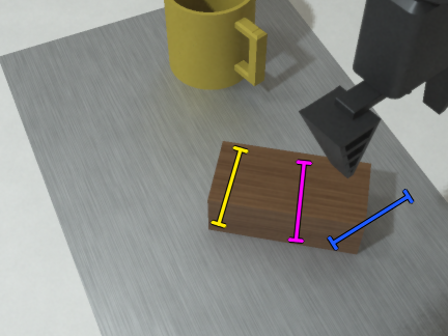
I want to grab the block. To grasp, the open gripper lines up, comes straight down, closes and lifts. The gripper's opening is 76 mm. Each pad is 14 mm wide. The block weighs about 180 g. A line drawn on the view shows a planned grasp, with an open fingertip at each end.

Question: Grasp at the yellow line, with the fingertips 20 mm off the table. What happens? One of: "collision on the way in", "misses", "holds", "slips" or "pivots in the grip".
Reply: holds
